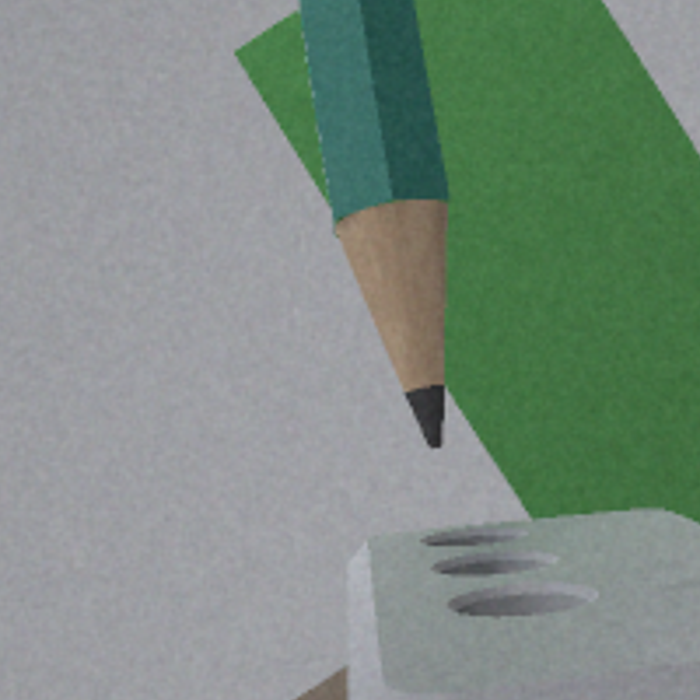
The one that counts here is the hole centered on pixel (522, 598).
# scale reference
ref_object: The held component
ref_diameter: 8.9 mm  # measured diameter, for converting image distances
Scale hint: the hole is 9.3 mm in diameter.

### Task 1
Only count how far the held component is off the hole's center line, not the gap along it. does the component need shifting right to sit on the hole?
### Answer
yes
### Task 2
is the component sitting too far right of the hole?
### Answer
no
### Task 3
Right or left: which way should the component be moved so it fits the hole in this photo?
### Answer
right
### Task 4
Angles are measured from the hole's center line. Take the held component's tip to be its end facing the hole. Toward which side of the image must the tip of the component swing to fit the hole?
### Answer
Left
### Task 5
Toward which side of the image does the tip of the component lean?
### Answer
Right
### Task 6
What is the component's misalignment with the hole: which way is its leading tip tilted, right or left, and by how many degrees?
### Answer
Right, 8 degrees
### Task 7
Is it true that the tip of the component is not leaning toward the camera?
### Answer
No
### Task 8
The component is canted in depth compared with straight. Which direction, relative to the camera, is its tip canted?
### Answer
Toward the camera
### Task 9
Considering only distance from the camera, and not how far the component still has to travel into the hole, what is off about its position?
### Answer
It is too close to the camera
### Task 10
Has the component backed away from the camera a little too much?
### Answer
No
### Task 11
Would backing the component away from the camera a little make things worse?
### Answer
No
